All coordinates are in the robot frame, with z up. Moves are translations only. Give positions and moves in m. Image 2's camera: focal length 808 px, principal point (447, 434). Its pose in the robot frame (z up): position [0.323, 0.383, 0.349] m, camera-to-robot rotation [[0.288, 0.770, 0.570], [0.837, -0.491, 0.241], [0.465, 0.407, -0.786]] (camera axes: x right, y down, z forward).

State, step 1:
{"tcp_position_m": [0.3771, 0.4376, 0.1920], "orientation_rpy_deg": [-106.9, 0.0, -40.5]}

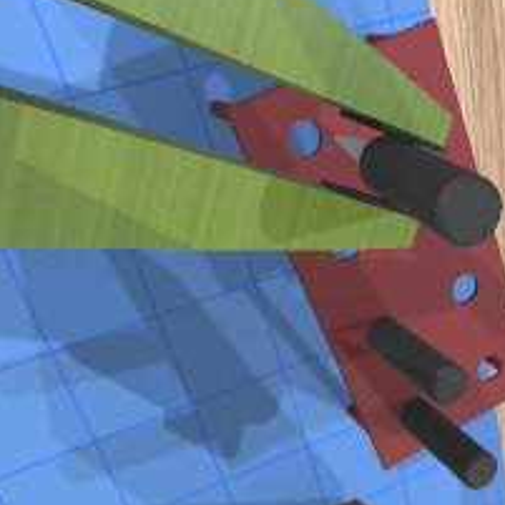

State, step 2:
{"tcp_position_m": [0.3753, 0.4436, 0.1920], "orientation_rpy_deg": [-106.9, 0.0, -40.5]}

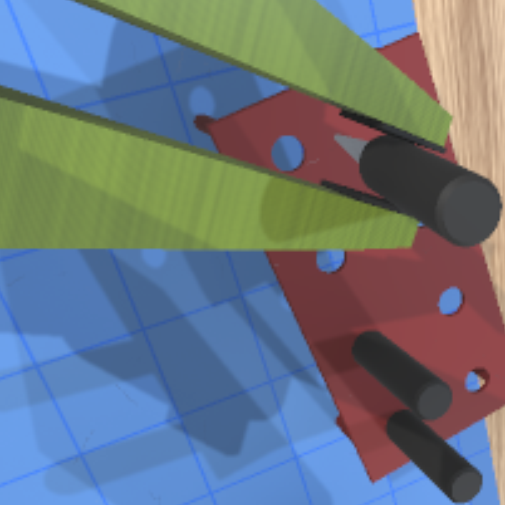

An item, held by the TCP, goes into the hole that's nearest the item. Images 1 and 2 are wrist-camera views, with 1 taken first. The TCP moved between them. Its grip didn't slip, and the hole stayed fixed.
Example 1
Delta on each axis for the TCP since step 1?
[-0.0018, 0.0060, 0.0000]
